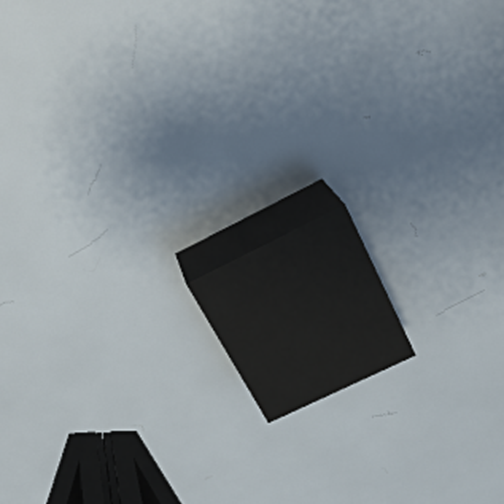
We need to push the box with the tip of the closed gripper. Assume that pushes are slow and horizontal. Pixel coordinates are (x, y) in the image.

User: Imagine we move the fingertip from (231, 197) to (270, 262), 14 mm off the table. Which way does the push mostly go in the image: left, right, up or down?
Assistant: down

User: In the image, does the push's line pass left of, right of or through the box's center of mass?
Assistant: Through it

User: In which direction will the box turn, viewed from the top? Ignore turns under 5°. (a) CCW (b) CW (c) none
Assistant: c
